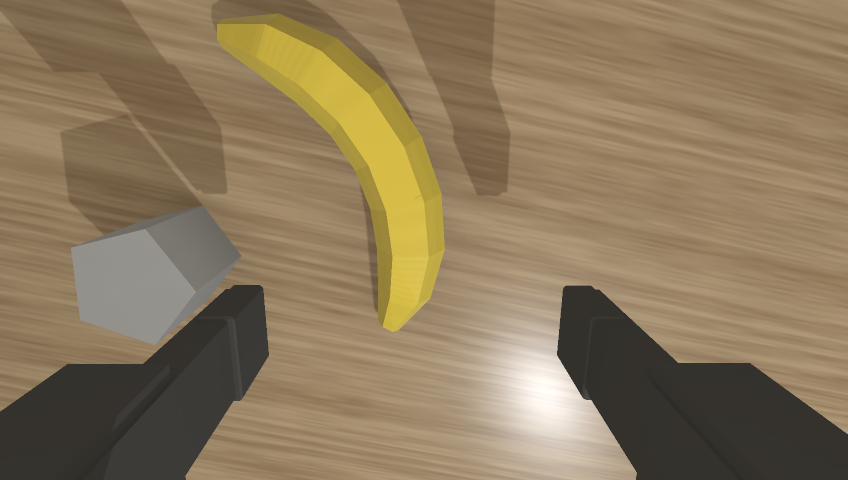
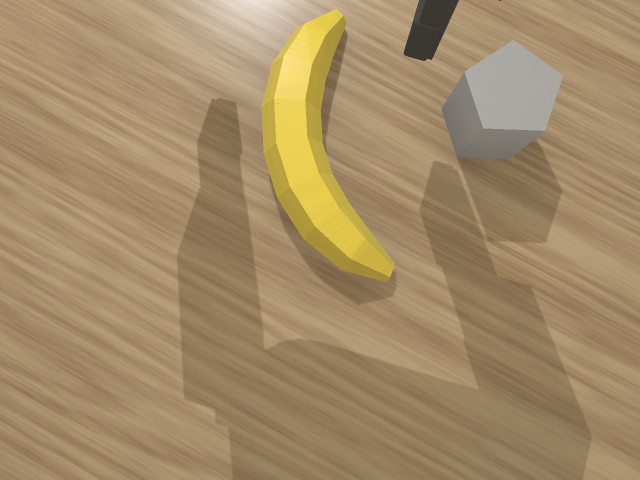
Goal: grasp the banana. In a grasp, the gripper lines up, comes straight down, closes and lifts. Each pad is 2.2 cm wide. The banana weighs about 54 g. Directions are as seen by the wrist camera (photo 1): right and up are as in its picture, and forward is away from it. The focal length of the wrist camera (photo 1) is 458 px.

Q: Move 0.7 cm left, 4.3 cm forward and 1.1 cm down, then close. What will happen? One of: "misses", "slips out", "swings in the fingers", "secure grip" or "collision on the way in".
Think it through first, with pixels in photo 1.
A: Open fingertips: (285, 329) and (510, 329)
Their height above the table: 1.5 cm
Way in: clear.
The fingers overlap it by 0.3 cm from their tips.
They meet a corner or a slope.
That's too steep for friction to hold.
Answer: slips out
